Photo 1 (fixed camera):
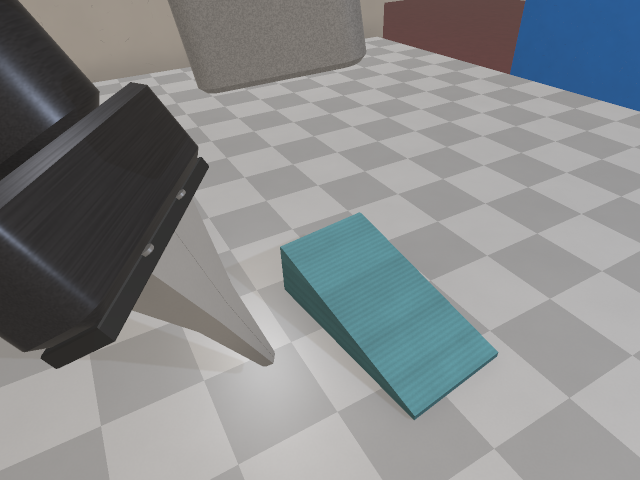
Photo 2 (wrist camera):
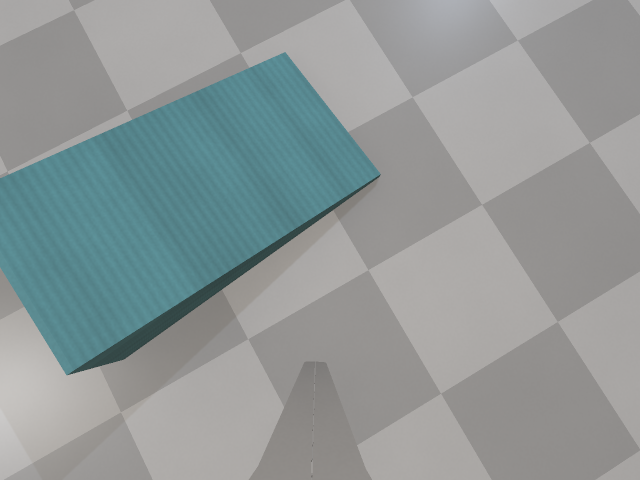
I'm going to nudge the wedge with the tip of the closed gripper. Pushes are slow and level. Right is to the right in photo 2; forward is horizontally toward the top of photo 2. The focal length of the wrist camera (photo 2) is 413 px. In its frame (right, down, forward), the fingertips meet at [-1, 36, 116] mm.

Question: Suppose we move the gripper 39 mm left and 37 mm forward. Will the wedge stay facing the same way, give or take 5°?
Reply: Yes.

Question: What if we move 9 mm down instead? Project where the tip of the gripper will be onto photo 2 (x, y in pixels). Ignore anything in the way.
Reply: [315, 363]

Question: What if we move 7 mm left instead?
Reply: [290, 367]
